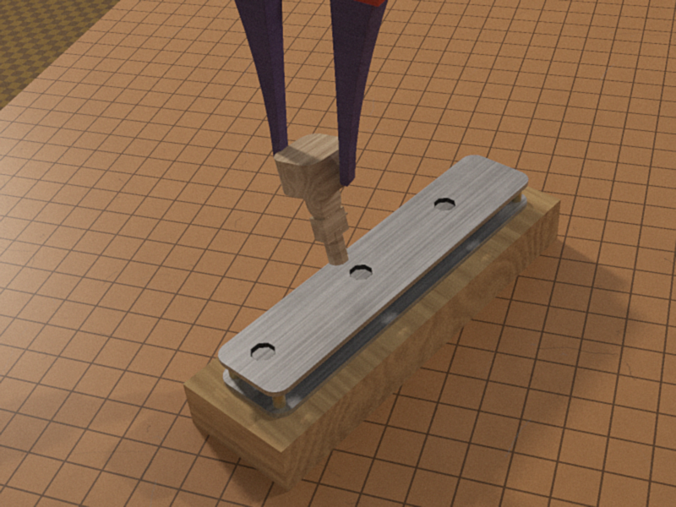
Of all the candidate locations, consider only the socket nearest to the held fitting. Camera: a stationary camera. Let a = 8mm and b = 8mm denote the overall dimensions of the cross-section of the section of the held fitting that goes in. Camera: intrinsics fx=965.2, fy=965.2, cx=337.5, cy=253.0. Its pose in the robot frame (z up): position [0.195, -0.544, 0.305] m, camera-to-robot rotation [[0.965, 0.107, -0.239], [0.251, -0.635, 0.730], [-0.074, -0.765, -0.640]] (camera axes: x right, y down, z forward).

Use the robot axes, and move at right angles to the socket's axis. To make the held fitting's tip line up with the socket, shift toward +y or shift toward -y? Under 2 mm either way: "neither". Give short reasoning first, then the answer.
Move to the right ≈ 8.6 mm, along [0.95, 0.30, 0.00]
Move away from the viewer ≈ 8.5 mm, along [-0.30, 0.95, 0.00]
y: 8.6 × 0.3 + 8.5 × 0.95 = 10.7 mm
=> +y
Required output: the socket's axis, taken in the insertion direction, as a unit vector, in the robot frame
[0.00, 0.00, -1.00]
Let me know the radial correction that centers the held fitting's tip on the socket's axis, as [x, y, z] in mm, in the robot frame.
[5.7, 10.6, 0.0]
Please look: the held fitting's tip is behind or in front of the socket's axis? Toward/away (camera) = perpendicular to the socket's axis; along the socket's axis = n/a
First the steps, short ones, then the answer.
Tip at [338, 260], socket at [360, 272]
Gap along the axis ≈ 14.6 mm
Pushed straight in, it lands at [341, 287]
Its miss has a component of 13.4 px toward the viewer
Scale that way ≈ 1.59 px/mm
Offset = 13.4 / 1.59 = 8.4 mm
=> in front
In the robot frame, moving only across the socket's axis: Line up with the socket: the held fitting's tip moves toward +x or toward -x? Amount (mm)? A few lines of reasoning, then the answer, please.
Move to the right ≈ 8.6 mm, along [0.95, 0.30, 0.00]
Move away from the viewer ≈ 8.5 mm, along [-0.30, 0.95, 0.00]
x: 8.6 × 0.95 + 8.5 × -0.3 = 5.6 mm
=> +x, 5.6 mm
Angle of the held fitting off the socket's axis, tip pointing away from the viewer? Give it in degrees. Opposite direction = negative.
-10
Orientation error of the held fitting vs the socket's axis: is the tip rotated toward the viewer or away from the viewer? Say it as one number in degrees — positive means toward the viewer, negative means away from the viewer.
10
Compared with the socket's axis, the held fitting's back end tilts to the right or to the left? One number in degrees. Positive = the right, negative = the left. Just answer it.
-8
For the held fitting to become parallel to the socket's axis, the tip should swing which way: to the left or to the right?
left
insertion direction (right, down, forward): [0.07, 0.77, 0.64]
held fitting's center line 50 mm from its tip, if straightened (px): [329, 157]
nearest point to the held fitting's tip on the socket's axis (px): [358, 245]
